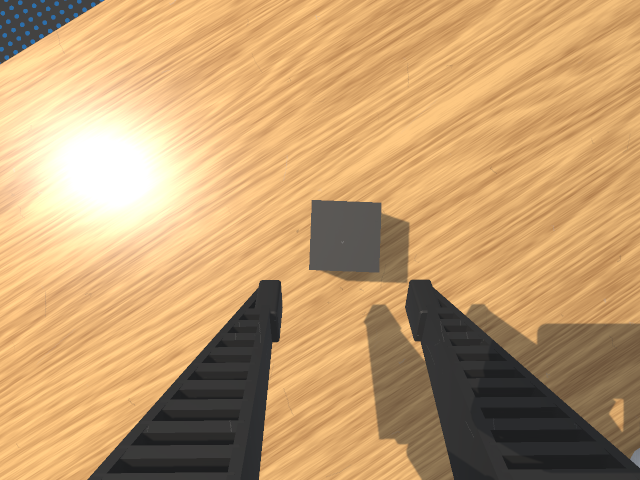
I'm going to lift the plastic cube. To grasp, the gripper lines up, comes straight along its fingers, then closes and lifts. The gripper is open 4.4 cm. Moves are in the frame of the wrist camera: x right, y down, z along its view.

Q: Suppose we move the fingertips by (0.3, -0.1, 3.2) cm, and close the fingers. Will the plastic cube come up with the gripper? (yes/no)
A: no
